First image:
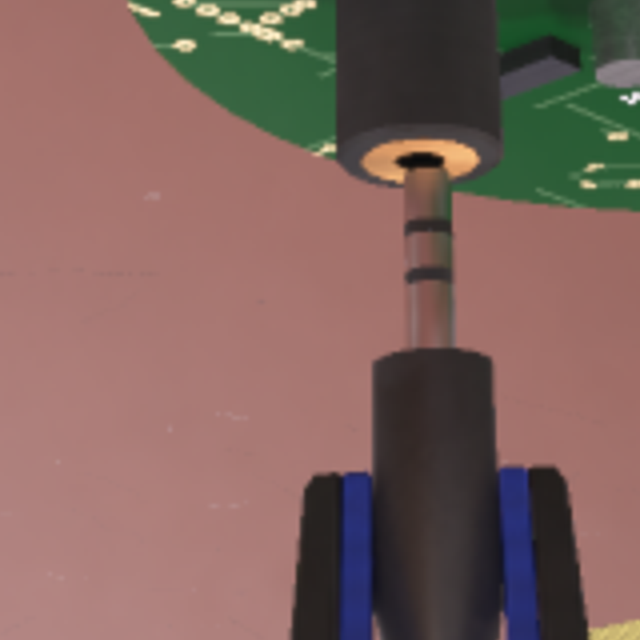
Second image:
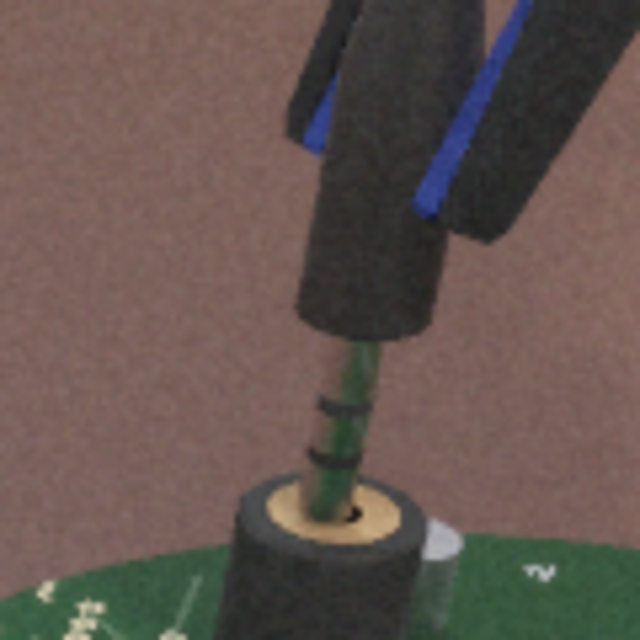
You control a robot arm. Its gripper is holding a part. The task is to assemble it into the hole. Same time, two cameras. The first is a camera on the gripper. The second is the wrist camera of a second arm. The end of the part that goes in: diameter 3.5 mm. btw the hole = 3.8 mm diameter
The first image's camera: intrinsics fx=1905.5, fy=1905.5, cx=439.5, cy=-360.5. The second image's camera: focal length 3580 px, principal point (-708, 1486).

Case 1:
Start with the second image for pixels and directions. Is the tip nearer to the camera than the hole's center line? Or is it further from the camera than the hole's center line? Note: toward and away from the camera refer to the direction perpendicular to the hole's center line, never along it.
nearer
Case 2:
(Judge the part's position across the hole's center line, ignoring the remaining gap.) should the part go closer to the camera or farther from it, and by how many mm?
farther from the camera, 1.3 mm
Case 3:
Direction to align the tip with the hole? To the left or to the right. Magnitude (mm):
0.7 mm right
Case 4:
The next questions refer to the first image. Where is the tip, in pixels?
(426, 169)
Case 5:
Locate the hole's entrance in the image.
(420, 160)
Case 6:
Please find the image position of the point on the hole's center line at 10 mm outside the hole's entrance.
(423, 298)
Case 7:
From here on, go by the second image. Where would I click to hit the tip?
(322, 517)
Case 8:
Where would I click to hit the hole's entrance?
(333, 511)
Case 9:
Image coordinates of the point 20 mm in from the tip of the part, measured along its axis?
(382, 218)
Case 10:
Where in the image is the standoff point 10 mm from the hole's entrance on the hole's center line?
(363, 367)
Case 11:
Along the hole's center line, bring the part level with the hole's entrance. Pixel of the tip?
(321, 519)
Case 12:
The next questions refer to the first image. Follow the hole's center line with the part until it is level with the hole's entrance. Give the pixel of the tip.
(426, 167)
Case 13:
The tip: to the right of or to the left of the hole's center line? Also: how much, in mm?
0.5 mm right
